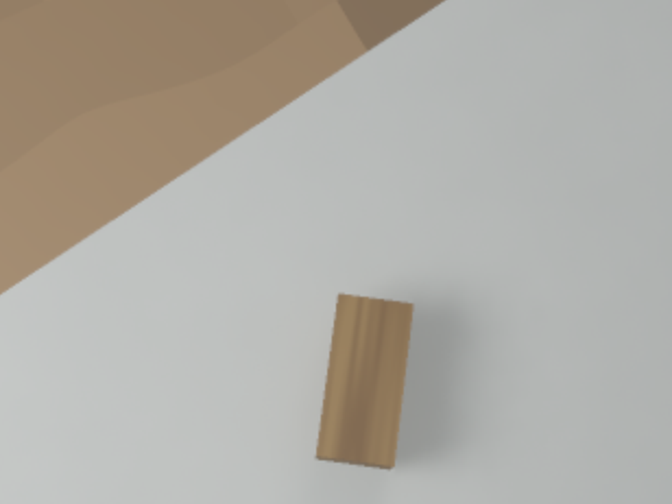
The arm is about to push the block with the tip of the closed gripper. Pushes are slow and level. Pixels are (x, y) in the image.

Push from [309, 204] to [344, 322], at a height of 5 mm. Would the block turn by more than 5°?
No

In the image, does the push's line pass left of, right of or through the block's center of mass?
Through it

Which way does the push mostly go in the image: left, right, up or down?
down
